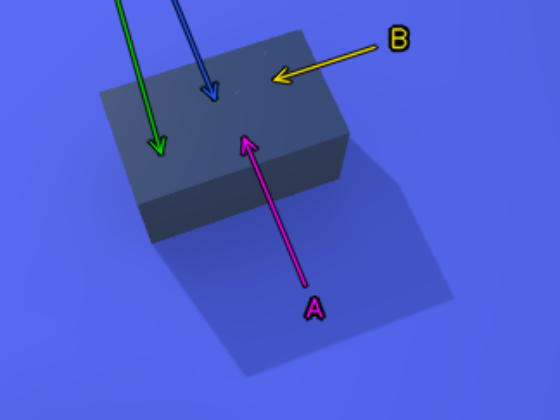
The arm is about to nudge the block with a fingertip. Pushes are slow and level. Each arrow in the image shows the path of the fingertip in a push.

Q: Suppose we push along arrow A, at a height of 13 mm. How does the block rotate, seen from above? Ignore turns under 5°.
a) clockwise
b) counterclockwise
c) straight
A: b
